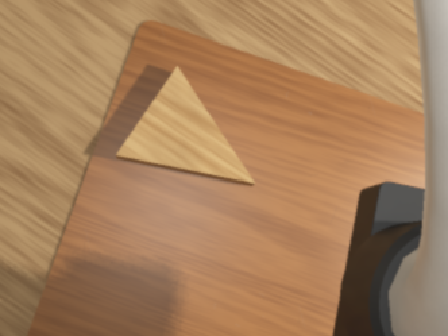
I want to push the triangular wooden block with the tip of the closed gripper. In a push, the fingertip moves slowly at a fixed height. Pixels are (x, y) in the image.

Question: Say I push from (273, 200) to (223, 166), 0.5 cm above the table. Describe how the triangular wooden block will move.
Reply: It slides along with almost no turn.
